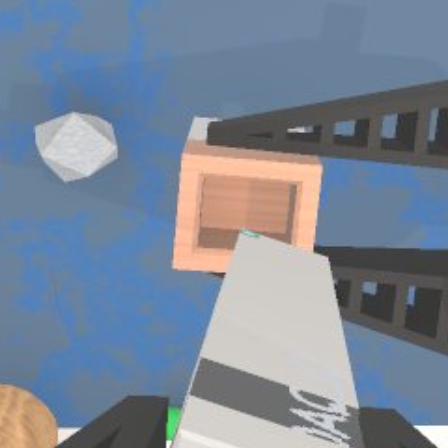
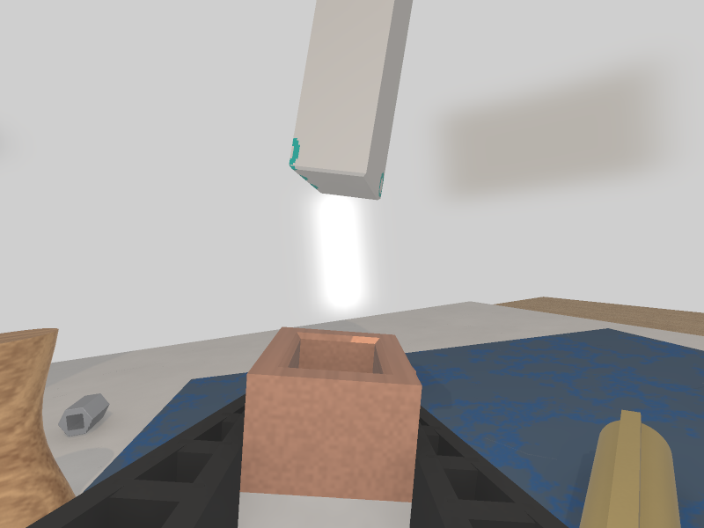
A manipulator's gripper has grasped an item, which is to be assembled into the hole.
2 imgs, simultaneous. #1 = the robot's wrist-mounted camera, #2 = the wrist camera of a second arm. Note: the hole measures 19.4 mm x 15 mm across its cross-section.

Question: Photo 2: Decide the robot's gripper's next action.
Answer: Tilt the item's back end 5 degrees to the left and 4 degrees nearer to the camera, pivoting on its tip. Roll it 13 degrees anticlockwise, as seen from its back end. Shift the item 2 mm to the right and 4 mm further from the camera. Then guide it straight in.
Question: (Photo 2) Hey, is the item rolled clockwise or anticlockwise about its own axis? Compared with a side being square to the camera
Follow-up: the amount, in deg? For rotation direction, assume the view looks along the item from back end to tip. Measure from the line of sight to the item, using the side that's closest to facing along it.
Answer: 16 degrees clockwise
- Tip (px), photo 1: x=274, y=273
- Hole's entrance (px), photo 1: x=247, y=217
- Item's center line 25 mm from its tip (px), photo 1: x=270, y=317
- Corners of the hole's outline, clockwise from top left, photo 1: x=203, y=178, x=297, y=185, x=290, y=255, x=196, y=248
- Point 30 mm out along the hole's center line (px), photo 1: x=249, y=266
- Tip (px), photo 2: x=339, y=186
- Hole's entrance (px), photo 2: x=337, y=349
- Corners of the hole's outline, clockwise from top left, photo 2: x=301, y=333, x=375, y=338, x=385, y=371, x=286, y=365
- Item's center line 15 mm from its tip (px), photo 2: x=354, y=94
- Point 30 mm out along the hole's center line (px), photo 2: x=350, y=178
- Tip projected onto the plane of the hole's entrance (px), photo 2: x=326, y=356
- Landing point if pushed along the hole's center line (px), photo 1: x=267, y=226
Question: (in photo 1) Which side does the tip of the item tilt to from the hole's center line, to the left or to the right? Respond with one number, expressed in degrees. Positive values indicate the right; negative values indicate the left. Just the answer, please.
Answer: +3
